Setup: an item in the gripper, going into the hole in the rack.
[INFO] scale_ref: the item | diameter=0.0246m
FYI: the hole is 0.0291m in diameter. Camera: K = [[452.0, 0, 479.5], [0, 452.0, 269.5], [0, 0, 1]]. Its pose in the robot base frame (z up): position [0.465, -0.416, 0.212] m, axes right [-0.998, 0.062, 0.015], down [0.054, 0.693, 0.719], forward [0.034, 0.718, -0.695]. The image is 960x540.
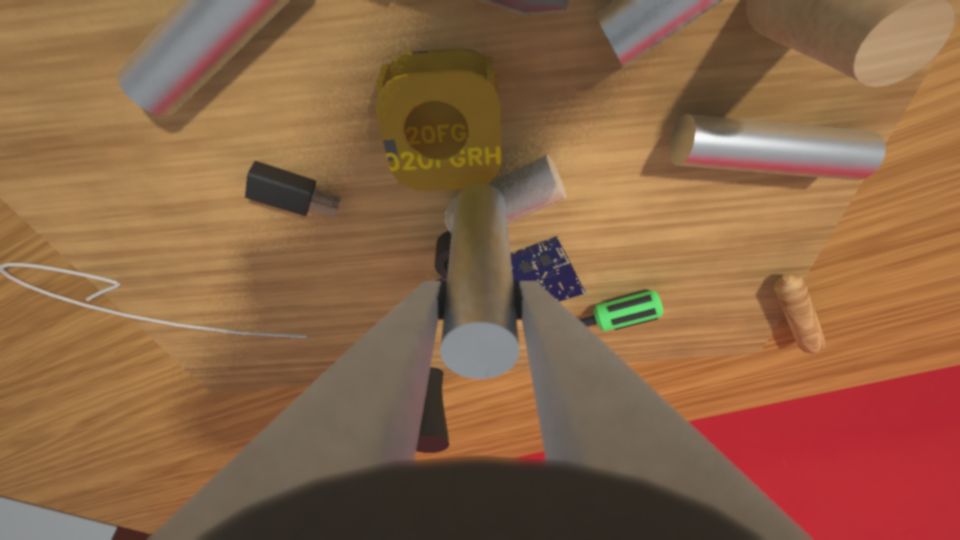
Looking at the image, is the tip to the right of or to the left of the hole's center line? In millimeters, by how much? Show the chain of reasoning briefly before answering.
Tip at [479, 206], hole at [436, 133]
Gap along the axis ≈ 12.4 mm
Pushed straight in, it lands at [479, 191]
Its miss has a component of 44.7 px right
Scale that way ≈ 2.1 px/mm
Offset = 44.7 / 2.1 = 21.3 mm
So: right, 21.3 mm

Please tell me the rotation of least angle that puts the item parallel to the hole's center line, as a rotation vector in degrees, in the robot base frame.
[-11, 0, 0]

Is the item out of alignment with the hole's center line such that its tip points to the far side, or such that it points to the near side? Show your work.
Tip at [479, 206]
50 mm back along its center line: [479, 266]
If it were straight, that would be at [481, 283]
The difference has a component of 15.8 px to the near side
At about 1.73 px/mm, that's 15.8 / 1.73 = 9.1 mm
Its rear end leans asin(9.1 / 50) = 10° that way, so its tip points to the far side
So: far side

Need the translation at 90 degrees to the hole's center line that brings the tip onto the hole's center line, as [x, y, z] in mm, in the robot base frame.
[17.4, -33.4, 0.0]

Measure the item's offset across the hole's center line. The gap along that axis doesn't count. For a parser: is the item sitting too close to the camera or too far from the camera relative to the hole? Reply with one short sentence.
It is too far from the camera.

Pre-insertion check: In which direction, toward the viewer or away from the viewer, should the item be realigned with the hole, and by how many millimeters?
Toward the viewer, 31.0 mm

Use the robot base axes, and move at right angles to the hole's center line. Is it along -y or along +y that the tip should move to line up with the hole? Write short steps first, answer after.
Move right ≈ -21.3 mm, along [-0.99, 0.12, 0.00]
Move to the far side ≈ -31.0 mm, along [0.12, 0.99, 0.00]
y: -21.3 × 0.12 + -31.0 × 0.99 = -33.2 mm
So: -y

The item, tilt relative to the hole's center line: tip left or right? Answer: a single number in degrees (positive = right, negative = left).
1
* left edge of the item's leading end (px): [454, 205]
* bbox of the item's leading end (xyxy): [454, 183, 505, 228]
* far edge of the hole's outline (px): [436, 161]
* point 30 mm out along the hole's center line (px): [432, 170]
